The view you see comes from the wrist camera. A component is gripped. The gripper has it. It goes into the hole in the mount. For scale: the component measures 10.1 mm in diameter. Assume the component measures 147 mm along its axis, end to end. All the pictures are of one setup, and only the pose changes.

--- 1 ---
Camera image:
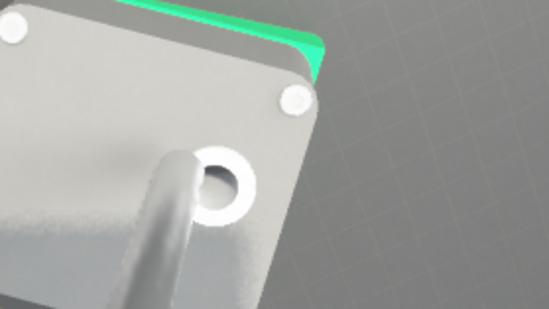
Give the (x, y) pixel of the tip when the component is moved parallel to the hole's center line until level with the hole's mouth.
(184, 155)
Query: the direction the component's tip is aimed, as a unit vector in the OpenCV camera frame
[0.18, -0.39, 0.90]
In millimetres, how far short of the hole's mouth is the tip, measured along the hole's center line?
12.6 mm

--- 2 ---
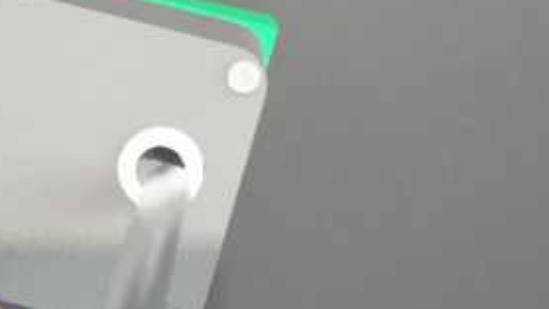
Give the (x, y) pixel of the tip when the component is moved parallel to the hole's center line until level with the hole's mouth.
(168, 185)
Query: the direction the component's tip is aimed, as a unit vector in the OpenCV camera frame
[0.16, -0.36, 0.92]
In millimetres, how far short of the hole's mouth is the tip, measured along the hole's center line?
0.8 mm
